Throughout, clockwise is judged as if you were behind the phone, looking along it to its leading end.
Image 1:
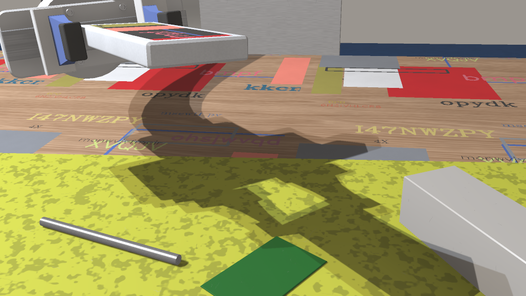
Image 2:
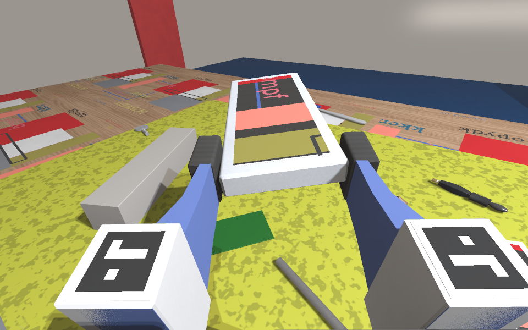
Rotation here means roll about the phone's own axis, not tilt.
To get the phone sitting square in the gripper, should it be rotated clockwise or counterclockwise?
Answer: clockwise

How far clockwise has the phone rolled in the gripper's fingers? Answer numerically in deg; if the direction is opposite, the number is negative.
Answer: -5
